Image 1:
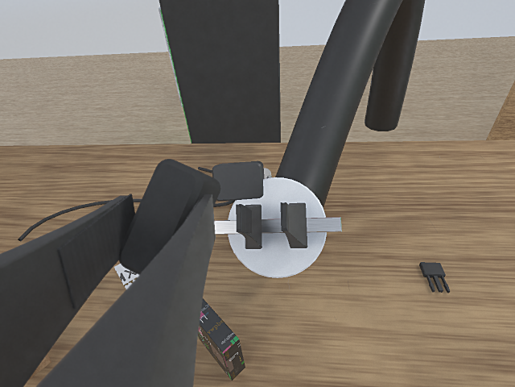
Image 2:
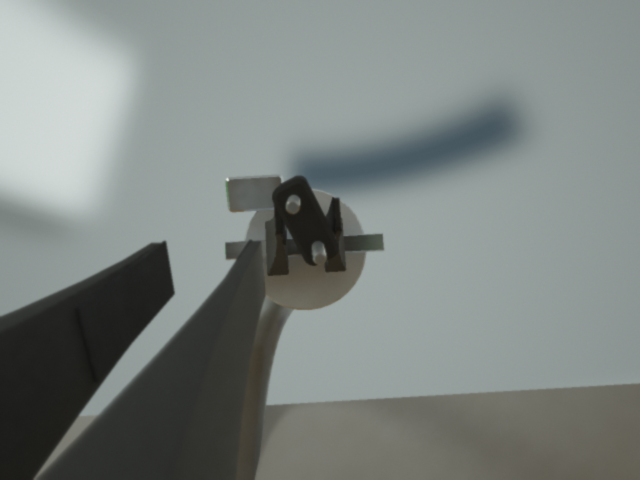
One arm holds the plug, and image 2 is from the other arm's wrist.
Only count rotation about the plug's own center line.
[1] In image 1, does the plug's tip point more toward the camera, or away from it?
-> Away

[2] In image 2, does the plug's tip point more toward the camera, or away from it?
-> Toward

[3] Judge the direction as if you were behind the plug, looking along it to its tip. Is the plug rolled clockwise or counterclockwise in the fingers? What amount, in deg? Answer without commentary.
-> 24° clockwise

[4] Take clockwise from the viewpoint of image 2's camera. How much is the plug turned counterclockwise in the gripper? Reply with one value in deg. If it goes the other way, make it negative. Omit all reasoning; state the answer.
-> 24
